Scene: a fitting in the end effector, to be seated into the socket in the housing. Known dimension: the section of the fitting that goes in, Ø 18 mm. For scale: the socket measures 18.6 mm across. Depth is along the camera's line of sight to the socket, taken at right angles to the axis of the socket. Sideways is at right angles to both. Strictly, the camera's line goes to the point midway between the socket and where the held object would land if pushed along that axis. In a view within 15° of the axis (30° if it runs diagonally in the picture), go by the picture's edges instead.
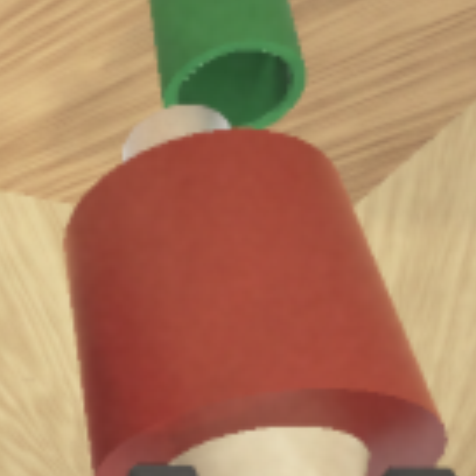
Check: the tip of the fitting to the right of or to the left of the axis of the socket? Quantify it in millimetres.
10.5 mm left
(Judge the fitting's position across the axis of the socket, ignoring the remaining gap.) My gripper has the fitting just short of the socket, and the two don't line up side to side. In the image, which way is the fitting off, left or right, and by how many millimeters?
Left, 10.5 mm
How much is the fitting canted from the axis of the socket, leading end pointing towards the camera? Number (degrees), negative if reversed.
-5
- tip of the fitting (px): x=174, y=144
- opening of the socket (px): x=232, y=94
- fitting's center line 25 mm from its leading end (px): x=203, y=253
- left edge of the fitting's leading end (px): x=125, y=158
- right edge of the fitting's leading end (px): x=226, y=129
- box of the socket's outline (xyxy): [177, 52, 290, 131]
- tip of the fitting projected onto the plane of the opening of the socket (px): x=169, y=101
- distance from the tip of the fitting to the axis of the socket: 10.7 mm
